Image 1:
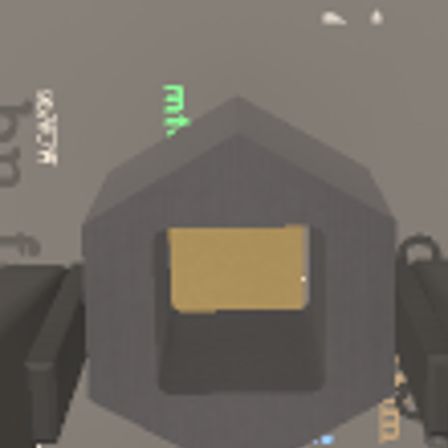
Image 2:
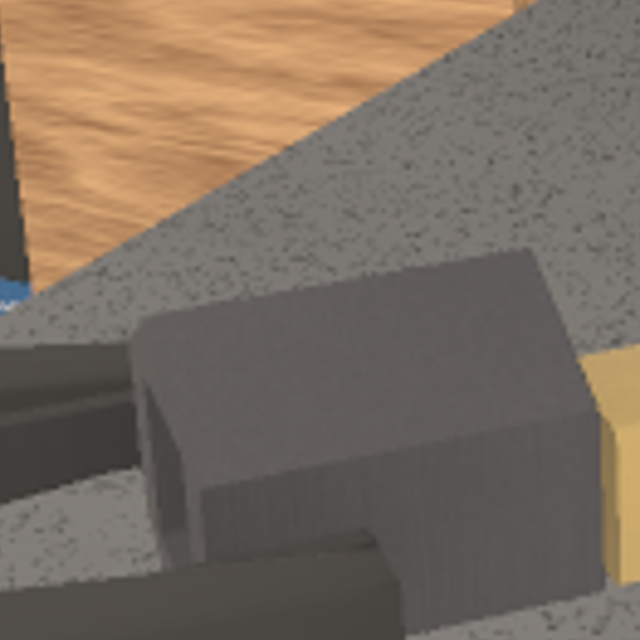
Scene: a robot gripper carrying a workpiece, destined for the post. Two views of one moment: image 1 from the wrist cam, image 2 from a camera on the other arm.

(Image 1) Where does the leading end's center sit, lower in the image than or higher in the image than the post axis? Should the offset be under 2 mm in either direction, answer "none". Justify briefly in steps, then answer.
Leading end at [239, 242], post at [237, 282]
Gap along the axis ≈ 3.4 mm
Pushed straight on, it lands at [239, 235]
Its miss has a component of 47.6 px toward the top of the picture
Scale that way ≈ 10.19 px/mm
Offset = 47.6 / 10.19 = 4.7 mm
=> Higher

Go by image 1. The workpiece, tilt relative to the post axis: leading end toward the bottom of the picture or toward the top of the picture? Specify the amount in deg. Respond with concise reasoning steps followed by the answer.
Leading end at [239, 242]
20 mm back along its center line: [240, 291]
If it were straight, that would be at [240, 292]
The difference has a component of 0.4 px toward the top of the picture
At about 12.03 px/mm, that's 0.4 / 12.03 = 0.0 mm
Its tail end leans asin(0.0 / 20) = 0° that way
=> 0°

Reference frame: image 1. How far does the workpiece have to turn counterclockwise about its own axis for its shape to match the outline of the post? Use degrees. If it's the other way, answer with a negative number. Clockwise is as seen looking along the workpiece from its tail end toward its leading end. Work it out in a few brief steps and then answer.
Across its leading end, its midline runs from [111, 244] to [366, 240]
Matched to the post, that would run from [111, 244] to [366, 239]
So it's rolled about 0°
=> 0
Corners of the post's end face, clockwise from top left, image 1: [169, 219], [302, 216], [303, 344], [173, 347]
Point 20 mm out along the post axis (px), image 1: [237, 336]
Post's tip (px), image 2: [584, 471]
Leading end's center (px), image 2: [540, 424]
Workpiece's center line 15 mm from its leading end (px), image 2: [336, 465]
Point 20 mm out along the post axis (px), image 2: [317, 527]
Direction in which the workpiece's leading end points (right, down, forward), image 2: [0.95, -0.15, 0.27]
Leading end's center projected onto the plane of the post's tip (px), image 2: [584, 415]
